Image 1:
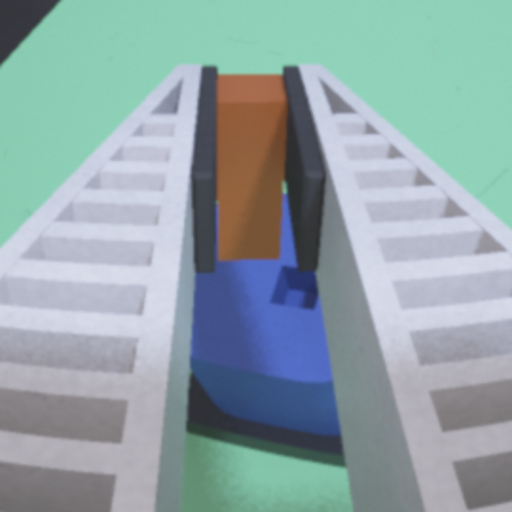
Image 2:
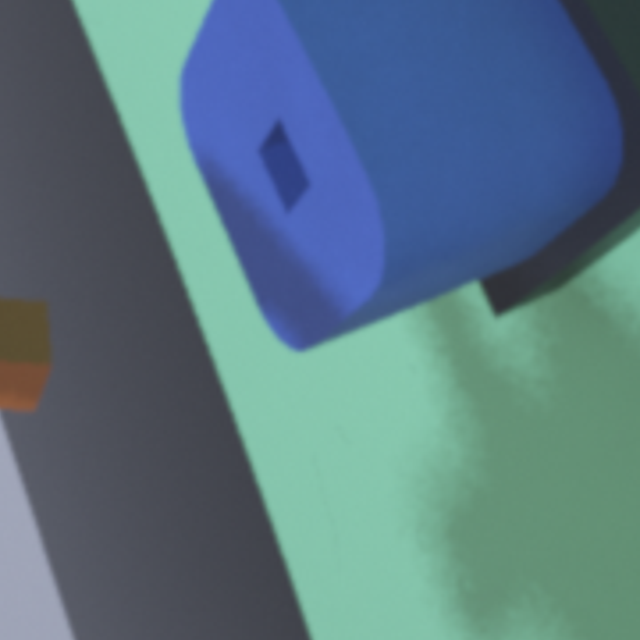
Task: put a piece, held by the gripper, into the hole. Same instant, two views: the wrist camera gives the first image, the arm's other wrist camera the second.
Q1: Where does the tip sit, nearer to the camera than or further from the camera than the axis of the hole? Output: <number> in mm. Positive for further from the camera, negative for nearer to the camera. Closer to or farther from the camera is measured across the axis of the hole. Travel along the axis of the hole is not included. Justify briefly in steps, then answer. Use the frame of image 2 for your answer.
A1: Image 2: tip at (41, 356), hole at (283, 167)
Image 1: tip at (248, 241), hole at (297, 287)
Let g be the gap along the axis, d the offset away from image 2's camera, and s the offset downward in image 2
s ≈ 12.6 mm
In image 2 it looks 32.4 mm out along the axis: 0.9 g + 0.43 d - 0.02 s = 32.4
In image 1 it looks -5.5 mm across the axis (right is positive): -0.74 d - 0.67 s = -5.5
Solving: g = 38.2 mm, d = -4.0 mm
Final answer: -4.0

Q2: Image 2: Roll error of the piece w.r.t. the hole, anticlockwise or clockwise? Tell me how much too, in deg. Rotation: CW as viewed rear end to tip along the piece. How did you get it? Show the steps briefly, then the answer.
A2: Across its tip, its midline runs from (38, 325) to (43, 388)
Matched to the hole, that would run from (41, 319) to (40, 394)
So it's rolled about 20° anticlockwise
Final answer: Anticlockwise, 20°

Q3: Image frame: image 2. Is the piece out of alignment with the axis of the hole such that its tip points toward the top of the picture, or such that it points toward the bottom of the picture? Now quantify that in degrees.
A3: Down, 21°

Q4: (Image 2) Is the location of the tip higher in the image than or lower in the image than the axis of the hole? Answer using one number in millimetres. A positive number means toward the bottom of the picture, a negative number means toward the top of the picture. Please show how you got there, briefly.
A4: Tip at (41, 356), hole at (283, 167)
Gap along the axis ≈ 38.1 mm
Pushed straight in, it lands at (327, 257)
Its miss has a component of 100.2 px toward the bottom of the picture
Scale that way ≈ 7.97 px/mm
Offset = 100.2 / 7.97 = 12.6 mm
Final answer: +12.6

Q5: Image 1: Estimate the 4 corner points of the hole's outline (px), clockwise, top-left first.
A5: (281, 265), (325, 271), (314, 310), (269, 303)

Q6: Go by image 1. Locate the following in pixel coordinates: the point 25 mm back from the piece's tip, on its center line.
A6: (250, 95)

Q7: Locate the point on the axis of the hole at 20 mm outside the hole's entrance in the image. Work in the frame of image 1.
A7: (284, 235)

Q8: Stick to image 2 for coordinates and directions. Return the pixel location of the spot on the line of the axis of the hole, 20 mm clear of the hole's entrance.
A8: (142, 213)

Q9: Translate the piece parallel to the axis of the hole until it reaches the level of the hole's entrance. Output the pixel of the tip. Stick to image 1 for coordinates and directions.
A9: (283, 342)
